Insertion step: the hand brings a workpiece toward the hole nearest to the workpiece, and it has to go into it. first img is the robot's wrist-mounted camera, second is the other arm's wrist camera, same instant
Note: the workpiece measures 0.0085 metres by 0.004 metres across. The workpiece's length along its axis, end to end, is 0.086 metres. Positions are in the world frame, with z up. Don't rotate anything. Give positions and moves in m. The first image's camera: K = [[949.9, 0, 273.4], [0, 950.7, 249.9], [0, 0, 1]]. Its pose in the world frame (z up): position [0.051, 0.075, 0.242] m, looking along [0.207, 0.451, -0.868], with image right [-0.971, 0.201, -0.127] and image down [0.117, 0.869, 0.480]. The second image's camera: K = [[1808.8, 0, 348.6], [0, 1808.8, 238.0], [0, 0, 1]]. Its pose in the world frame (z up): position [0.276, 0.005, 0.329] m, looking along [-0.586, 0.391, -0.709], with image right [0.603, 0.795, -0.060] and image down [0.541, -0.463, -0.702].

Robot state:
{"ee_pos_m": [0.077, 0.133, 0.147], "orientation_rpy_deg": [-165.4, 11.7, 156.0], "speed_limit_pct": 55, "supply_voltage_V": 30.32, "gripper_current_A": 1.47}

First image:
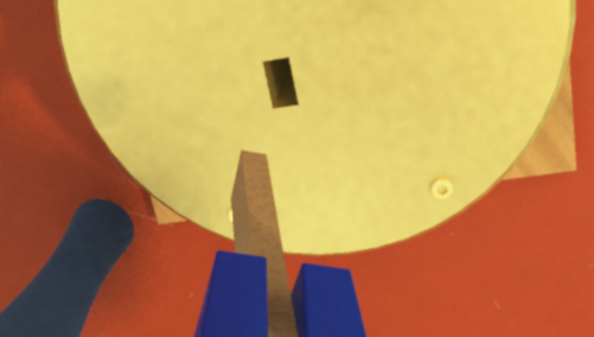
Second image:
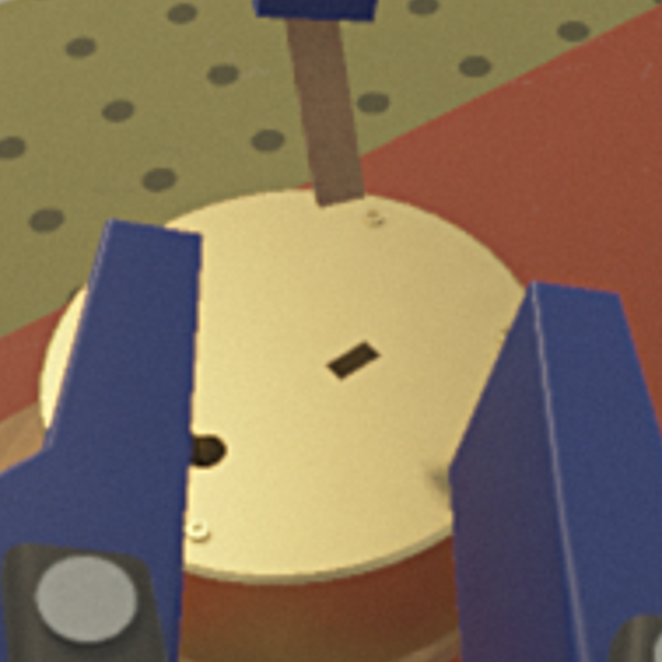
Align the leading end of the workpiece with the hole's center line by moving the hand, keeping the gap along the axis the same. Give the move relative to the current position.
[0.000, 0.000, 0.000]
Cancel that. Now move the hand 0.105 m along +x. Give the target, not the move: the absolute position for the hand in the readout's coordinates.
[0.182, 0.133, 0.147]
